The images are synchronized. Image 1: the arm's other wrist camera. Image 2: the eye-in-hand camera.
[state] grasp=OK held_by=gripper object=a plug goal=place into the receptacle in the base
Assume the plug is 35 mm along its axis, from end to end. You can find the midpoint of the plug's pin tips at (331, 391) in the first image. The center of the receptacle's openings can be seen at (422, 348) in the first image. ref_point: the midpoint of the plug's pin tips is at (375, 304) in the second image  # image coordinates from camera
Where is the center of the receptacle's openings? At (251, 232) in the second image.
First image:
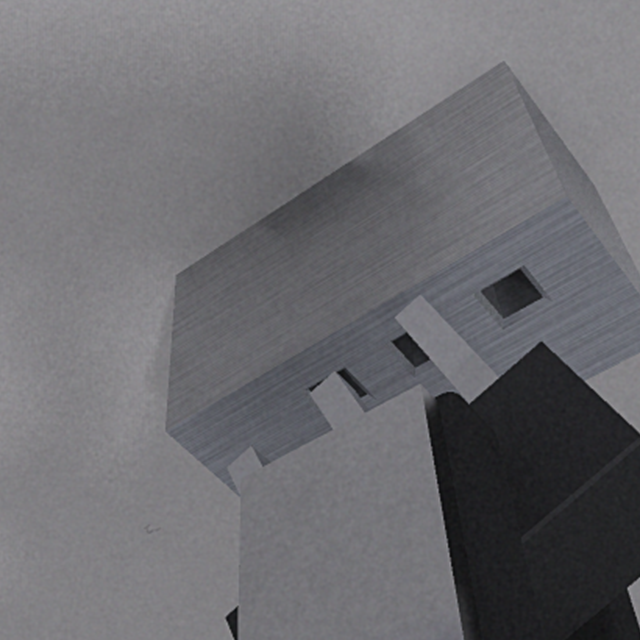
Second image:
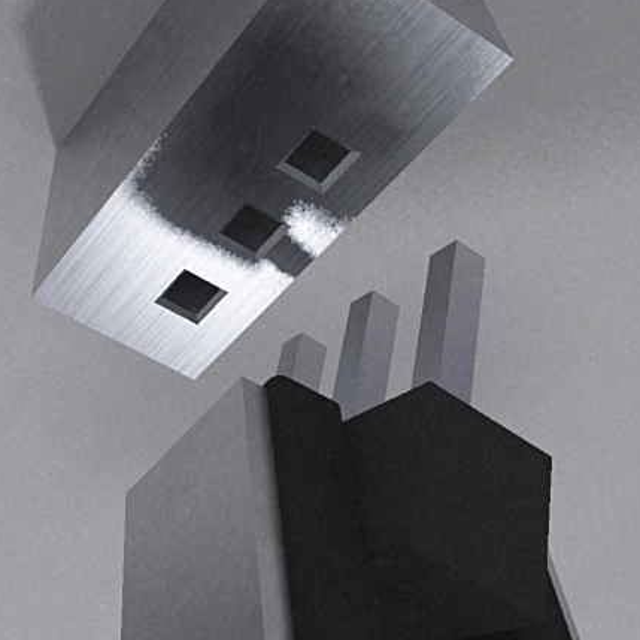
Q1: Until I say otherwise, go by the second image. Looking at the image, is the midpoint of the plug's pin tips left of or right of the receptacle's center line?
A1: Right

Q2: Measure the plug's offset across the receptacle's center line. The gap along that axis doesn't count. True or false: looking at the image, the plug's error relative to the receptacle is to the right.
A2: True

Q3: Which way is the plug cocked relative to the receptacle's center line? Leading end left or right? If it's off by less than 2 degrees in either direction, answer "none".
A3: Right

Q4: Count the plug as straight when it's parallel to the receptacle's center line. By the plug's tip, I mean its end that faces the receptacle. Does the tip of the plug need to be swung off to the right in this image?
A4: No.

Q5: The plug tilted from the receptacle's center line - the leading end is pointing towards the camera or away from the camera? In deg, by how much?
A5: Towards, 10 degrees
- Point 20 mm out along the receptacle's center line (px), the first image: (450, 475)
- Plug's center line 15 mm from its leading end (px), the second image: (353, 426)
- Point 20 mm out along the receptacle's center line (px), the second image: (261, 354)
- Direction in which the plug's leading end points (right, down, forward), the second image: [0.30, -0.74, 0.60]
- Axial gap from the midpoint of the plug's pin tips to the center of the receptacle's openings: 11.9 mm
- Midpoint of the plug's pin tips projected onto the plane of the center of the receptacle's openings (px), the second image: (360, 236)
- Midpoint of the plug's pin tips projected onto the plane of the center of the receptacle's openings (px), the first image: (324, 321)

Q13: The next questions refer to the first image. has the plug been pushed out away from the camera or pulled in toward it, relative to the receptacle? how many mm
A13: pulled in toward the camera, 6.3 mm

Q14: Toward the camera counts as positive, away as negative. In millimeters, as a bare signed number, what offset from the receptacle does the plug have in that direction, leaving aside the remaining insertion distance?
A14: 6.3
